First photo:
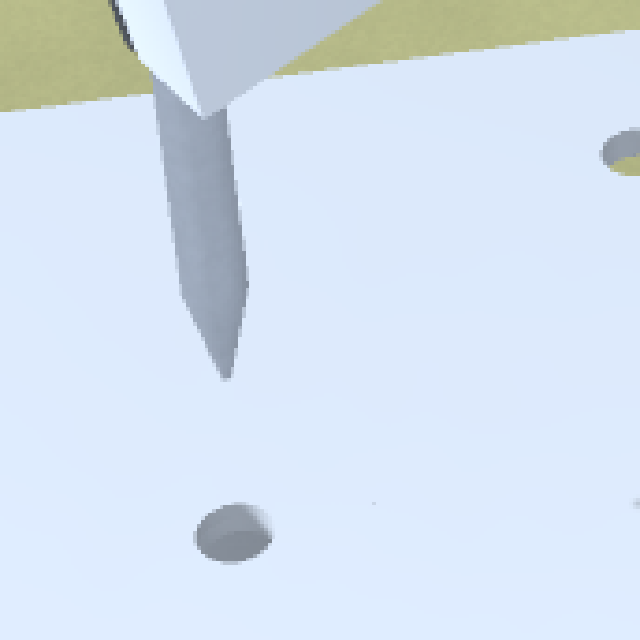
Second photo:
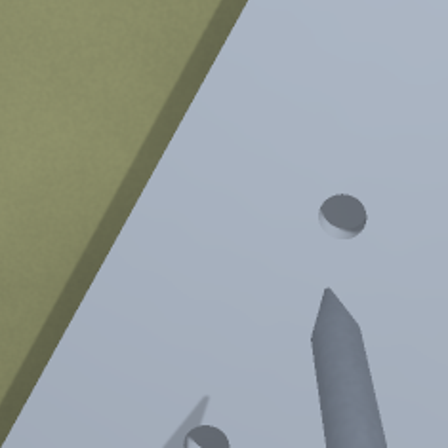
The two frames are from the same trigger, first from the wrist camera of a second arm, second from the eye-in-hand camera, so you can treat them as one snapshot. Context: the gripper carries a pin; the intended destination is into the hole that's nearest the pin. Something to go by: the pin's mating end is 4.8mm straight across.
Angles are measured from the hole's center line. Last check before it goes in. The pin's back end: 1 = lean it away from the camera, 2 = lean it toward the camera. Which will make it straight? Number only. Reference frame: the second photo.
2

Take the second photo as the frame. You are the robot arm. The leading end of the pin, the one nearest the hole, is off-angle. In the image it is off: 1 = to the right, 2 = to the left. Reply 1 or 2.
2

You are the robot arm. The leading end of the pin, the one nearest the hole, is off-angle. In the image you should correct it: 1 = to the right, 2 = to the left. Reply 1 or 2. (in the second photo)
1

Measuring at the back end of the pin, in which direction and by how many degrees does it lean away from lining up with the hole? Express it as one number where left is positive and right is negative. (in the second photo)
-14.6°

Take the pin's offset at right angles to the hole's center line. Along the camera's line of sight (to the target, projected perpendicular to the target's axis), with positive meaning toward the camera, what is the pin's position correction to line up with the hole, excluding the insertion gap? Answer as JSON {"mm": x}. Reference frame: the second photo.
{"mm": 1.3}

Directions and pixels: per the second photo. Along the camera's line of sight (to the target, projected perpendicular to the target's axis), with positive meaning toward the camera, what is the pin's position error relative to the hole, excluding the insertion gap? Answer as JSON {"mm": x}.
{"mm": -1.3}

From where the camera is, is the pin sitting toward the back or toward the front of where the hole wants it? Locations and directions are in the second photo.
back
